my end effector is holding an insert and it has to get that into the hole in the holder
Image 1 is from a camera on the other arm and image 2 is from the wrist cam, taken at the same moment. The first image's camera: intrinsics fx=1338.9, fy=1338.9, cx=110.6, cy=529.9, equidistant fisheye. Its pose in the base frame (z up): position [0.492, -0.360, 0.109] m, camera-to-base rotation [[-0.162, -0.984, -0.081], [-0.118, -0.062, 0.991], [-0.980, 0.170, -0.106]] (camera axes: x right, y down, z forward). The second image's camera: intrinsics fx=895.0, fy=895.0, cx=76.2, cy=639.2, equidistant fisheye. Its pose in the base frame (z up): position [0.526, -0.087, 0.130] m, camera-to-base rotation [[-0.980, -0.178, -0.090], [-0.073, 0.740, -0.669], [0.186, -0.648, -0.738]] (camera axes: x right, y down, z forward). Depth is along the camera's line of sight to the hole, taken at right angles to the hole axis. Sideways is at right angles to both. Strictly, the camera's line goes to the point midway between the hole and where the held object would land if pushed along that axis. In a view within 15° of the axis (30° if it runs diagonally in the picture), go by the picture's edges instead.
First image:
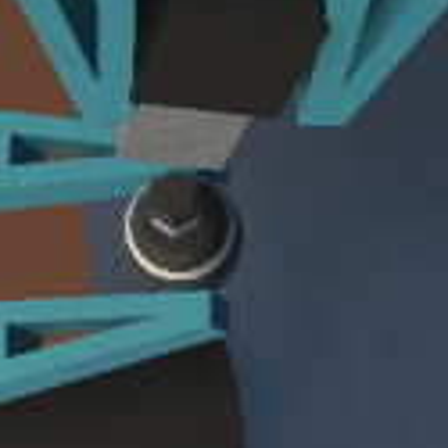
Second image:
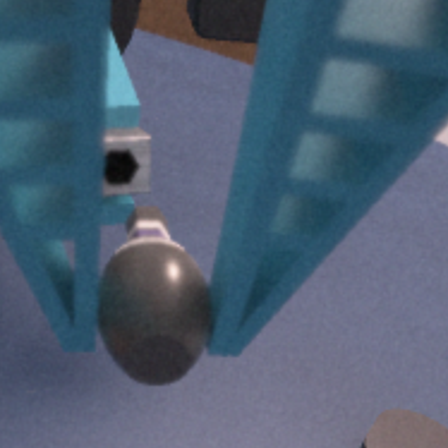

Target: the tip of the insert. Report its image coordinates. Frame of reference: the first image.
(172, 194)

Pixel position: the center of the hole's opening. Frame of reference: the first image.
(167, 117)

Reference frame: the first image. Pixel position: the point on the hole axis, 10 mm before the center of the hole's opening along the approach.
(145, 164)

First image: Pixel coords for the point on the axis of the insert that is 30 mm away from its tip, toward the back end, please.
(186, 251)

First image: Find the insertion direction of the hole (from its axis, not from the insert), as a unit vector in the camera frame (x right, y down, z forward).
[0.19, -0.22, -0.96]

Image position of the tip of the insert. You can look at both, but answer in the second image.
(146, 218)

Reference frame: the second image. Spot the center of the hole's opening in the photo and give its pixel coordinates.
(118, 167)

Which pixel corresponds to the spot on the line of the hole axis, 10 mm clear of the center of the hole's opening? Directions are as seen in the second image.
(135, 181)

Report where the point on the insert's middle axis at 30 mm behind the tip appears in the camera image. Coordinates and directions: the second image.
(156, 348)

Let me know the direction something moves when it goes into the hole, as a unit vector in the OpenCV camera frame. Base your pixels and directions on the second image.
[-0.21, -0.67, 0.71]

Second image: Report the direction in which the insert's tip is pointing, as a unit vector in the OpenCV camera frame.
[0.01, -0.87, 0.49]

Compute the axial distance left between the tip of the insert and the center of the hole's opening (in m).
0.0161 m

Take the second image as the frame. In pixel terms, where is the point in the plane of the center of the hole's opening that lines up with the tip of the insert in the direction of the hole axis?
(119, 191)

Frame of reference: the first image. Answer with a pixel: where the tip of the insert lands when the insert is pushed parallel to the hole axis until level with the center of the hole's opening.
(210, 122)

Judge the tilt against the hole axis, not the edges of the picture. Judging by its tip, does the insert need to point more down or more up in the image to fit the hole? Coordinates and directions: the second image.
down

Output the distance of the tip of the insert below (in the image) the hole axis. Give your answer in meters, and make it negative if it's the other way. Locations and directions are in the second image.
0.0043

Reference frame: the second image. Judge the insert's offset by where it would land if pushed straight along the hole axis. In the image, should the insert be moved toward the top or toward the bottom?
Top

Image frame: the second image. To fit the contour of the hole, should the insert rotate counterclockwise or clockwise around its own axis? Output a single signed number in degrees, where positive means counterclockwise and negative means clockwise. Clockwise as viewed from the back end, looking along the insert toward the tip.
-2

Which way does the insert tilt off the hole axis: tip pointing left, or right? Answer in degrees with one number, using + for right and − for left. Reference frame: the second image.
12

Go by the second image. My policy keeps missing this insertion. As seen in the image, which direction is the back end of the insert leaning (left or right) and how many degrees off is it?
Left, 12 degrees
